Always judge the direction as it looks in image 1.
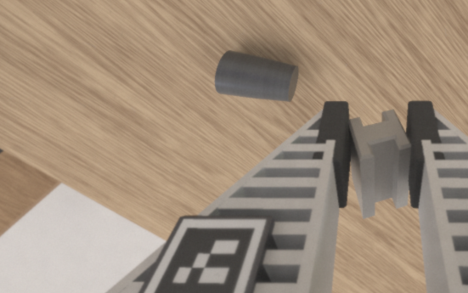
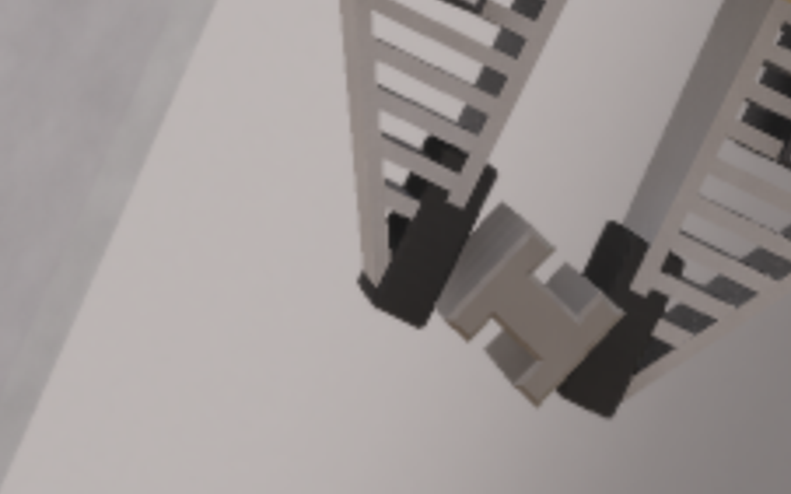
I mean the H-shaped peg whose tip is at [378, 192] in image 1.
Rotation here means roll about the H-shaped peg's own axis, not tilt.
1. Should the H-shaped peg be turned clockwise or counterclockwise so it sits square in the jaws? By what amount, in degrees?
clockwise, 18°
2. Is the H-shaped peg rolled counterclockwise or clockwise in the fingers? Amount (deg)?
counterclockwise, 18°
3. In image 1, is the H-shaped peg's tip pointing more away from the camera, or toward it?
away
